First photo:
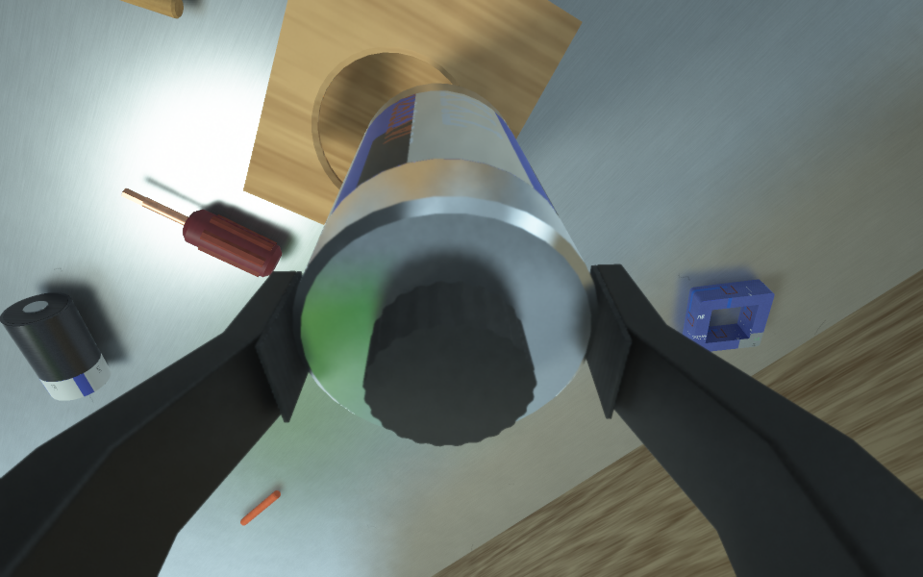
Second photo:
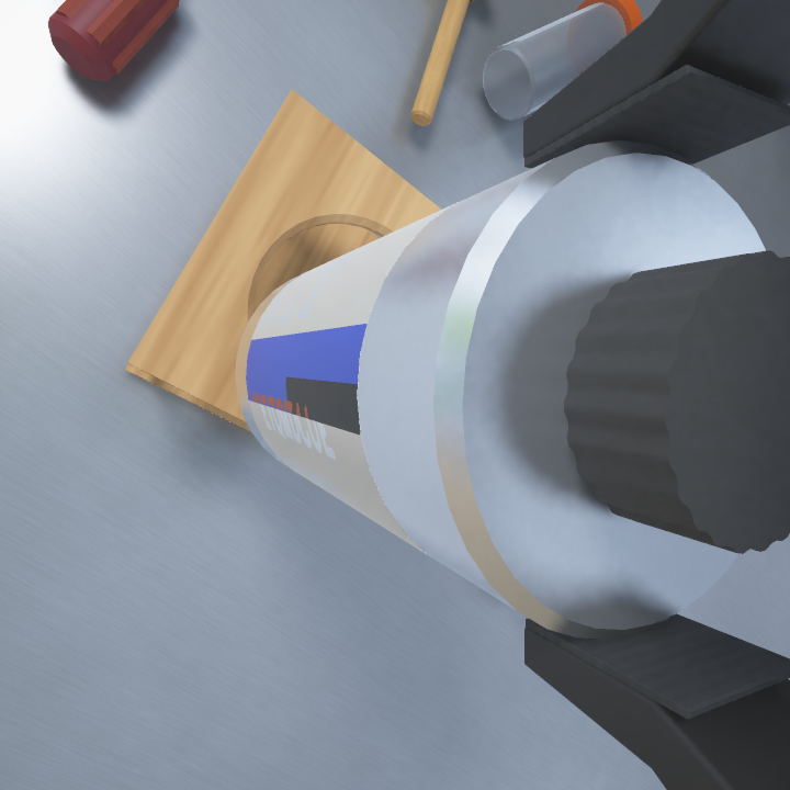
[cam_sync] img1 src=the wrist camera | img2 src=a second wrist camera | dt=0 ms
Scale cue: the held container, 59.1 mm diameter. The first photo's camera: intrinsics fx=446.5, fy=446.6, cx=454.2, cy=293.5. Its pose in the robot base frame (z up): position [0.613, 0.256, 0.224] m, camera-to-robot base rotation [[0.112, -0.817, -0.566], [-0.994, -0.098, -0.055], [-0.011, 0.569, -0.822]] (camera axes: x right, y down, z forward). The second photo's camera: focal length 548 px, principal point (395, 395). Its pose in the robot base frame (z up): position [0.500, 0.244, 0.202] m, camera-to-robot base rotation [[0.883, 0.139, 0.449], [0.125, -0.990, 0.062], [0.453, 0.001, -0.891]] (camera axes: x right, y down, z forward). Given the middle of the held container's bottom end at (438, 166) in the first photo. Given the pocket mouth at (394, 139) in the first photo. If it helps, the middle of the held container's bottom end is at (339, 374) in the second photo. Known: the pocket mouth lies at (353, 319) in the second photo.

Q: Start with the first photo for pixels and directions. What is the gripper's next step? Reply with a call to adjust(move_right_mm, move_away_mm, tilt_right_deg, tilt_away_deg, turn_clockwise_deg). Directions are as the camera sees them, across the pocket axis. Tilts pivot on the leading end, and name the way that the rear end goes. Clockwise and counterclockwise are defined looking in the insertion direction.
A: adjust(-18.9, -1.8, -3, 1, 0)
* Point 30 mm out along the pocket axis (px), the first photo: (383, 165)
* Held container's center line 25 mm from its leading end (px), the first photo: (440, 190)
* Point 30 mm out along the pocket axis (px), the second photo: (398, 305)
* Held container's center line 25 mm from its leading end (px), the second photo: (376, 377)
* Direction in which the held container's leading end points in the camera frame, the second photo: [-0.45, -0.06, 0.89]
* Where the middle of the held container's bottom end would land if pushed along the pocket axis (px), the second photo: (329, 375)
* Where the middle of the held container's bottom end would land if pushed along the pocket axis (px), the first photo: (439, 158)
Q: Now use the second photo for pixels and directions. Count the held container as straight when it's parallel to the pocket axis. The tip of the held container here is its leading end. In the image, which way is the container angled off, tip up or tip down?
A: Tip up
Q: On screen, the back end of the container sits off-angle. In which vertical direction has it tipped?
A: Down
